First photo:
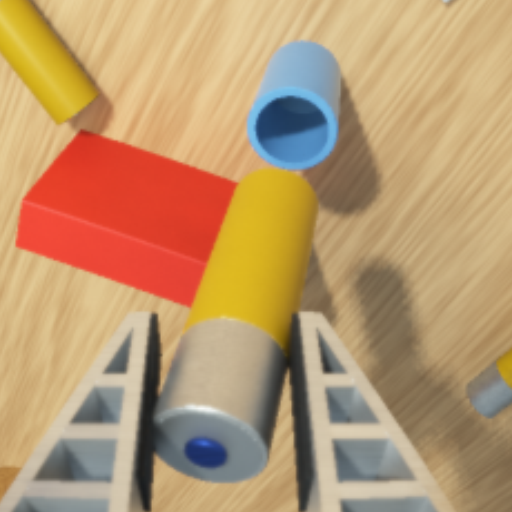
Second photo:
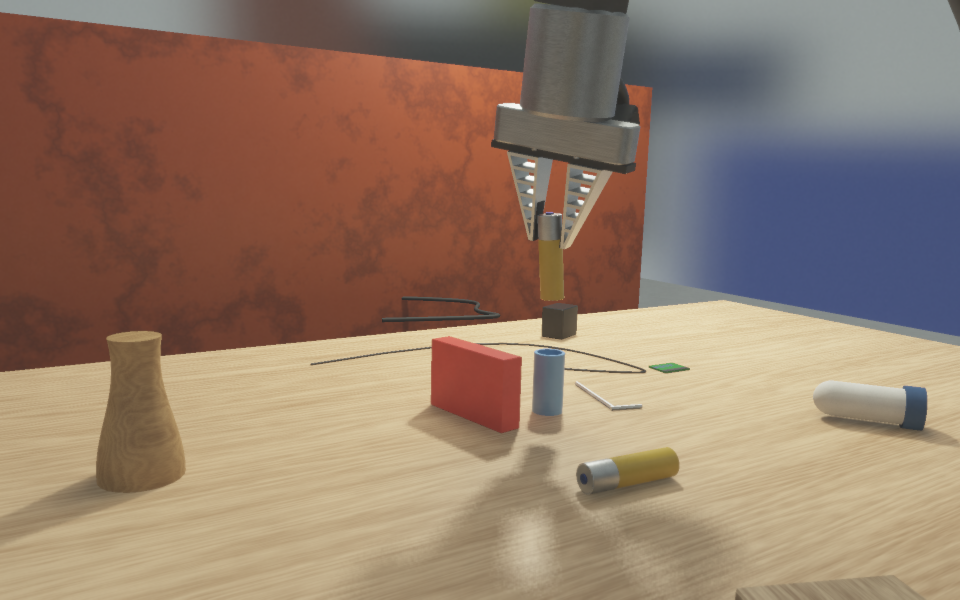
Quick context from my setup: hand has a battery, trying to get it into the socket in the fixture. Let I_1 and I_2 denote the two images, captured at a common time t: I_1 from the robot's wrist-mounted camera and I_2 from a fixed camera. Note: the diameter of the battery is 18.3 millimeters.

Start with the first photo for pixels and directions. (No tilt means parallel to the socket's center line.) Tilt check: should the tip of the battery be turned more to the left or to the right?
left
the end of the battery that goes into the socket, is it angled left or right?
right
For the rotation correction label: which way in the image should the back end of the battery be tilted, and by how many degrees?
Right, 2°
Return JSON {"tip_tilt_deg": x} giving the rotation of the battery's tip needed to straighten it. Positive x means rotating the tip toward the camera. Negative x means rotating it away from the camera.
{"tip_tilt_deg": -5}
